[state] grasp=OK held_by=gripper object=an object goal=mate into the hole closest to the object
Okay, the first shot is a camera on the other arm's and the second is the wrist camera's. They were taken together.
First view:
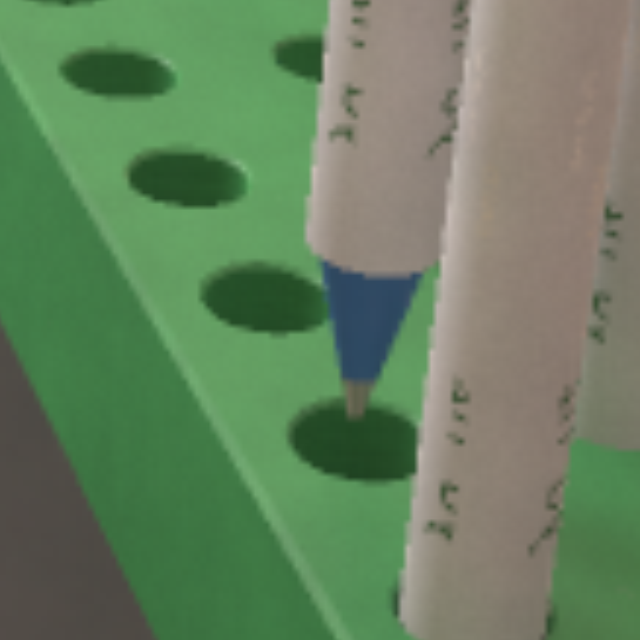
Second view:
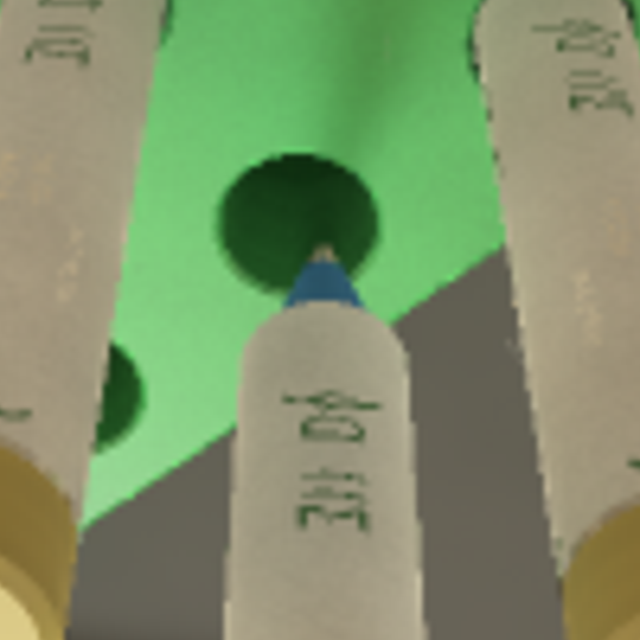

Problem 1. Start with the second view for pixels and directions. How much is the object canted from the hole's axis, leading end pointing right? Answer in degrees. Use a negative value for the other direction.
0
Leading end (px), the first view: [355, 414]
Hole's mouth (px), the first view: [362, 438]
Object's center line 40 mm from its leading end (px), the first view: [393, 73]
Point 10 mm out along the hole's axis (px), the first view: [371, 356]
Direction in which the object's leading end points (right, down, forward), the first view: [-0.09, 0.95, 0.31]
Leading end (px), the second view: [323, 252]
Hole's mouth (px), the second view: [298, 226]
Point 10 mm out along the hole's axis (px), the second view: [297, 280]
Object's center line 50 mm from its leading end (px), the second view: [324, 587]
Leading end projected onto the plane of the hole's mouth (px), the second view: [323, 231]
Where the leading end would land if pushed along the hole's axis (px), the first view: [351, 448]

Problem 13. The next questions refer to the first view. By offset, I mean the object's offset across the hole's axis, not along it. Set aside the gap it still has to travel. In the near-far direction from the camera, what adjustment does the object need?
Move it farther from the camera.

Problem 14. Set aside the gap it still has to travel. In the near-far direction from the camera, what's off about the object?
It's too near the camera.
